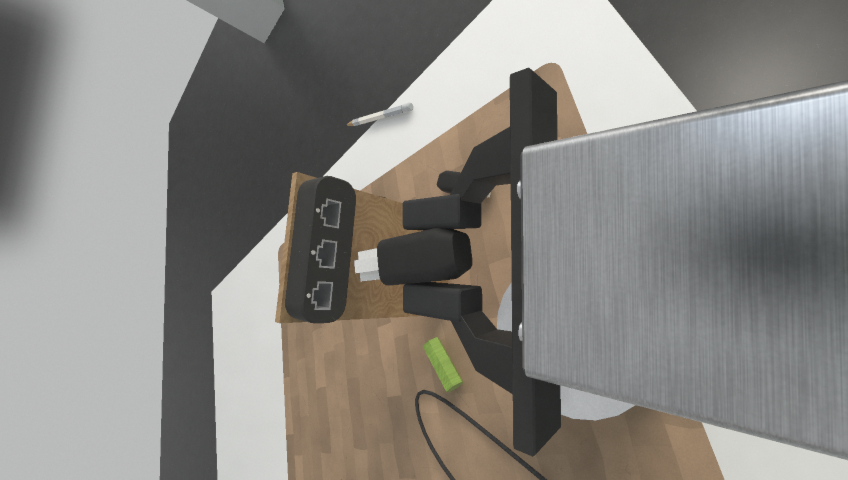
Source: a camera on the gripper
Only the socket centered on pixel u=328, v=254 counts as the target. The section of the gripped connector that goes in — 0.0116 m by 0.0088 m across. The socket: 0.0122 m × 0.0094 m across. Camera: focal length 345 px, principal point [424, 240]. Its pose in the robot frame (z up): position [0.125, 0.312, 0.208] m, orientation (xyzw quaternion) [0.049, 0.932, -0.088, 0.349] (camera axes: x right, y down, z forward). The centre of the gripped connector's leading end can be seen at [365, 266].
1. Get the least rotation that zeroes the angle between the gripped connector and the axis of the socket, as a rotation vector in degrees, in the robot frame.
[0, 0, -8]
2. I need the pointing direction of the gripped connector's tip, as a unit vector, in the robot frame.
[1.00, 0.00, 0.00]
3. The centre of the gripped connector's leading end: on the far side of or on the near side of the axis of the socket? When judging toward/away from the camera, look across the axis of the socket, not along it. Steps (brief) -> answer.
Tip at [365, 266], socket at [328, 254]
Gap along the axis ≈ 41.8 mm
Pushed straight in, it lands at [310, 263]
Its miss has a component of 17.6 px to the near side
Scale that way ≈ 1.8 px/mm
Offset = 17.6 / 1.8 = 9.8 mm
=> Near side
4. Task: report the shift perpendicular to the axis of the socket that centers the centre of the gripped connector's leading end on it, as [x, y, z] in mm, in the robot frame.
[-0.7, -5.3, -9.5]
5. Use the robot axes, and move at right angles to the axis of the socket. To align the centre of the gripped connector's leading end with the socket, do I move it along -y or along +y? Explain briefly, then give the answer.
Move toward the bottom of the picture ≈ -4.8 mm, along [0.14, 0.99, -0.06]
Move to the far side ≈ 9.8 mm, along [-0.01, -0.06, -1.00]
y: -4.8 × 0.99 + 9.8 × -0.06 = -5.3 mm
=> -y
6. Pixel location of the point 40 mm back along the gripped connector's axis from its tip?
[444, 253]
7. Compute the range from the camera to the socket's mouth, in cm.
18.1 cm
